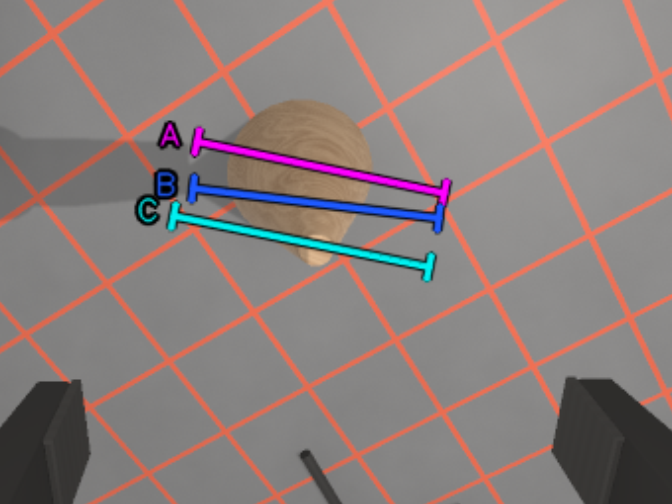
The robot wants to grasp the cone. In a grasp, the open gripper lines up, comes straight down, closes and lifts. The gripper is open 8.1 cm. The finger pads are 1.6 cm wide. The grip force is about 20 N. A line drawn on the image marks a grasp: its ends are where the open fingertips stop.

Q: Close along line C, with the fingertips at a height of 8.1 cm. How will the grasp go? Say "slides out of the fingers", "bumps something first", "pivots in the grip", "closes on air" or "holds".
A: holds
